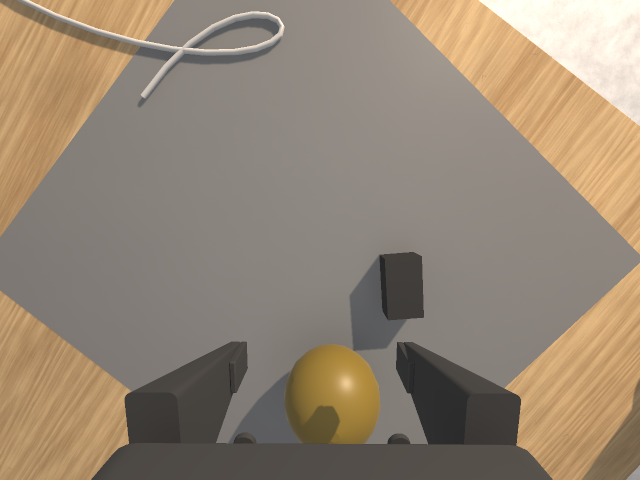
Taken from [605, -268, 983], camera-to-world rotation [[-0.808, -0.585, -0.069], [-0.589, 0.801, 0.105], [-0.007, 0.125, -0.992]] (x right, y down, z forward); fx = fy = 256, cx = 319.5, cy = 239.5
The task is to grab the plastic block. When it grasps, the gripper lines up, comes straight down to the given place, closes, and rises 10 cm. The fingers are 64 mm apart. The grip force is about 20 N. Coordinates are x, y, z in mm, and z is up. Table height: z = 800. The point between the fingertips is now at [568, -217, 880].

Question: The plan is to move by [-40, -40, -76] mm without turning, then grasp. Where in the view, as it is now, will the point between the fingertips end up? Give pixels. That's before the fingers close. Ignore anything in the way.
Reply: [399, 283]

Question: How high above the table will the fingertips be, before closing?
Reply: 3 mm

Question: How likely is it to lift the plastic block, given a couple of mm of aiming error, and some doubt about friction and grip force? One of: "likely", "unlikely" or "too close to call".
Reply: likely
